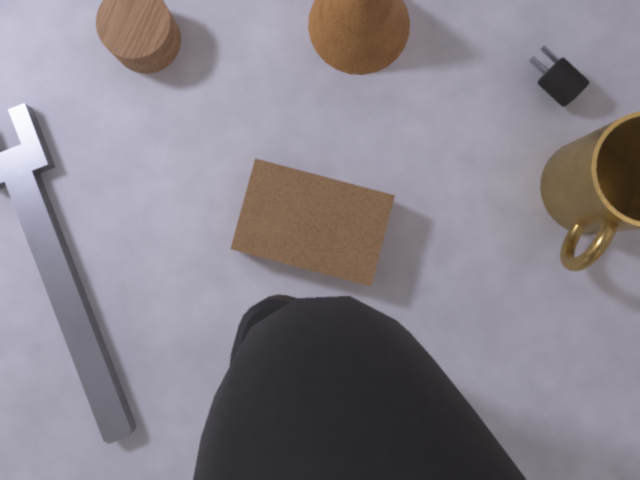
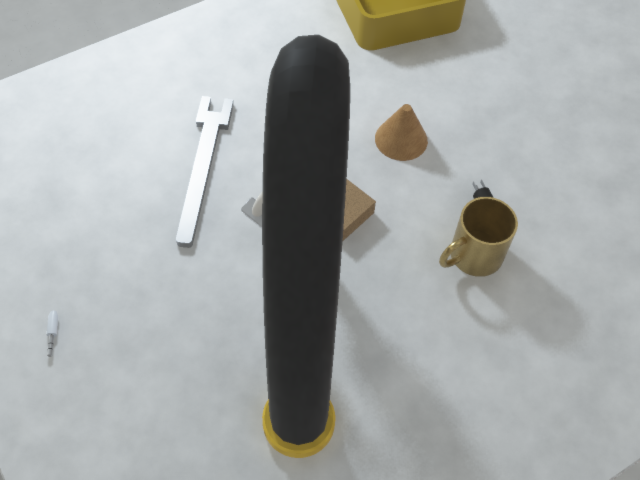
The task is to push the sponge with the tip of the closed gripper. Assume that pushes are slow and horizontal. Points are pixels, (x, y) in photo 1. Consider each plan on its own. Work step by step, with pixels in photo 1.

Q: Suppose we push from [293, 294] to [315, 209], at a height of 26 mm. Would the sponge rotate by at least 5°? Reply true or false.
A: Center of mass: [313, 223]
The line of the push goes through the center of mass.
That leaves almost no lever to turn it.
Answer: false

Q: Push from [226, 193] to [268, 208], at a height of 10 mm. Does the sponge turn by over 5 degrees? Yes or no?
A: Center of mass: [313, 223]
Looking along the push, its line passes 1 mm right of the center of mass.
That leaves almost no lever to turn it.
Answer: No

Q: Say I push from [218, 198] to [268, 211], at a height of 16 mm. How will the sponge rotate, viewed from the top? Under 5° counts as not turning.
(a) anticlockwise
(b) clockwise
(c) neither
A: Center of mass: [313, 223]
Looking along the push, its line passes 1 mm left of the center of mass.
That leaves almost no lever to turn it.
Answer: c
